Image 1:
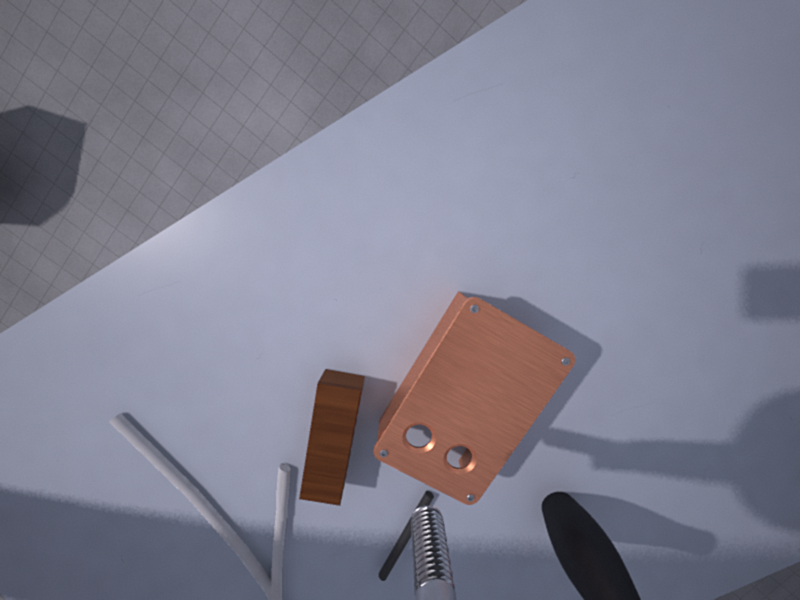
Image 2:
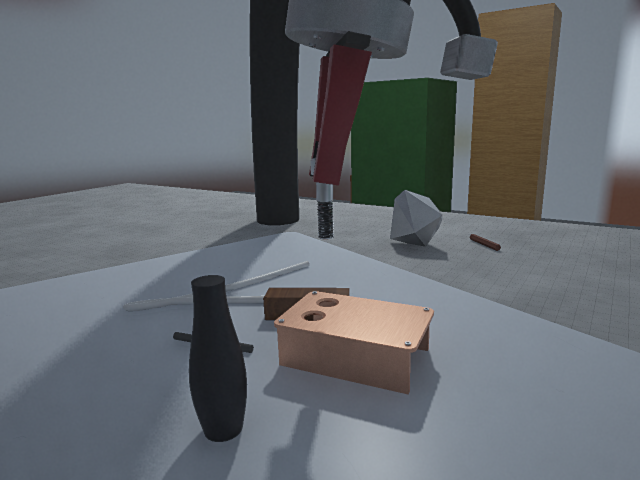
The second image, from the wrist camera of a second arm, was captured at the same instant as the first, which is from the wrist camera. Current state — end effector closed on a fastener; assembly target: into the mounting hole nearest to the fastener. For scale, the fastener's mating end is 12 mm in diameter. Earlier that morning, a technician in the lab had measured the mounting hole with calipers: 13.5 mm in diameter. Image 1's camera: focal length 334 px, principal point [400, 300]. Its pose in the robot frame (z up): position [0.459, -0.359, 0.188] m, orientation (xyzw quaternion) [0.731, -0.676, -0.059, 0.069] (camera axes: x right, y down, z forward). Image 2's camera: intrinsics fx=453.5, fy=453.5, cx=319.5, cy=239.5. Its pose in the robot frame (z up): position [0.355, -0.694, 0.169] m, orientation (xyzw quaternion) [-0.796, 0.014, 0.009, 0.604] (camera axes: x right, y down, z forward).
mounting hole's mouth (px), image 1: [419, 437]
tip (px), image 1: [426, 518]
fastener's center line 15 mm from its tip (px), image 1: [431, 556]
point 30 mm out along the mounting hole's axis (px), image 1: [423, 479]
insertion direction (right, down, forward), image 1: [-0.01, -0.18, 0.98]
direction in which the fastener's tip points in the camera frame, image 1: [-0.01, -0.18, 0.98]
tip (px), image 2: [326, 237]
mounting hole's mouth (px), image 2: [327, 302]
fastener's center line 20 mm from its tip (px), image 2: [325, 210]
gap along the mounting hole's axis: 50.6 mm
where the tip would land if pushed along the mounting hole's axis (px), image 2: [327, 302]
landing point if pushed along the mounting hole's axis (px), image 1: [418, 437]
